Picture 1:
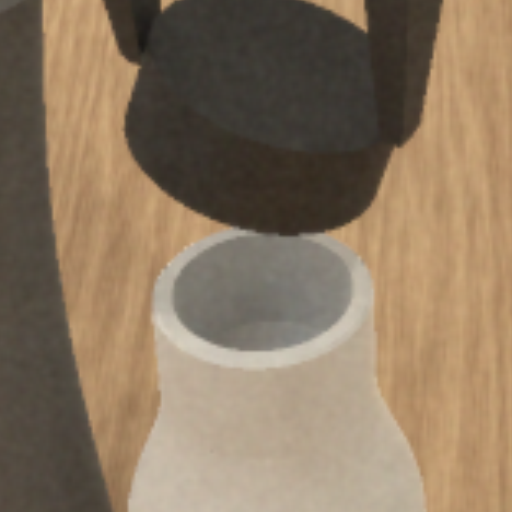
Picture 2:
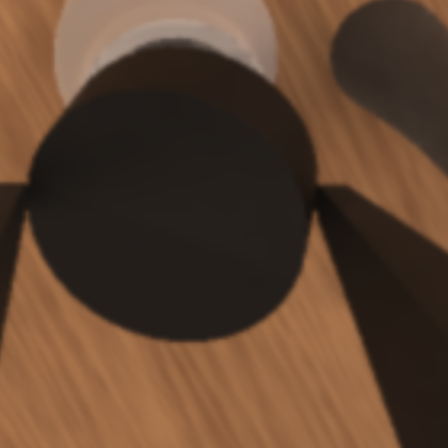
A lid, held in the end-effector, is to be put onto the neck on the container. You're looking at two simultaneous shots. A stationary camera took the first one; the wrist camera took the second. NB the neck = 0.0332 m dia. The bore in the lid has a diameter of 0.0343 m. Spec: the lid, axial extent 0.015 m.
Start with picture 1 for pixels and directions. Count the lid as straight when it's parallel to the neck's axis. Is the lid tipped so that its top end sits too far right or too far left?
right

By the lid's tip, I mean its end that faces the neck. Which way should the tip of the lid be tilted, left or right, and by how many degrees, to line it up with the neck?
Right, 18 degrees

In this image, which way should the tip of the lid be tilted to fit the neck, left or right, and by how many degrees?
Right, 18 degrees
